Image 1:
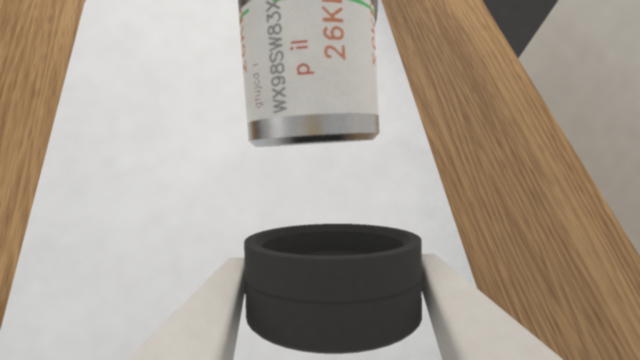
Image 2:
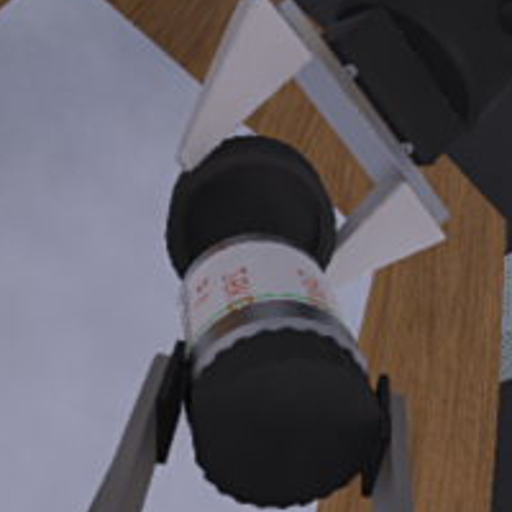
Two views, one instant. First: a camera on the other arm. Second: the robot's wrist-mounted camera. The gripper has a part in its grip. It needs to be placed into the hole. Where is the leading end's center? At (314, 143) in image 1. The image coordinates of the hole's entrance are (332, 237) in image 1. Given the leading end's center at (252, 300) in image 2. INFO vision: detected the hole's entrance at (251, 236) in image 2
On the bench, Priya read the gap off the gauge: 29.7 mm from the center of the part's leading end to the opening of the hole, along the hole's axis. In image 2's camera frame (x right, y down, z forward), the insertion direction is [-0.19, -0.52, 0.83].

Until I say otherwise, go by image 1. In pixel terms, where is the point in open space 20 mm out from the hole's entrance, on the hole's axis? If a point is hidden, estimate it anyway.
(331, 173)

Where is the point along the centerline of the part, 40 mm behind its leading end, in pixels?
(306, 17)

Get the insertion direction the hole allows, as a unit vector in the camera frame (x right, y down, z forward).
[0.02, 1.00, 0.04]

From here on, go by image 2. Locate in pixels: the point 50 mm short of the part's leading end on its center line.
(279, 404)

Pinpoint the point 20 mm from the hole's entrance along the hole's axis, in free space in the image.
(255, 261)

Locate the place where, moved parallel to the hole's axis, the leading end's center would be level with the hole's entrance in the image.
(247, 258)

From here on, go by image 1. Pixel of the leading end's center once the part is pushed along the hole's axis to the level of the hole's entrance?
(315, 233)

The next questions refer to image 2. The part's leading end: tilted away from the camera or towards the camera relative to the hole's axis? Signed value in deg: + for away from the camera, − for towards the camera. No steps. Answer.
-0.9

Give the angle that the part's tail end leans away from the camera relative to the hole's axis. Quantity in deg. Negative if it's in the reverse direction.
0.9

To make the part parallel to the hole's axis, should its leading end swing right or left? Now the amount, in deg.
right, 3.3°

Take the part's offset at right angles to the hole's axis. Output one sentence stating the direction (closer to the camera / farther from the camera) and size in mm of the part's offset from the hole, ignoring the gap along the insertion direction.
The part is 7.5 mm farther from the camera.

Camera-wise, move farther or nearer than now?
Nearer

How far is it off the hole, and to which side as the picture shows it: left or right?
2.3 mm to the left

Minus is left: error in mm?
-2.3 mm
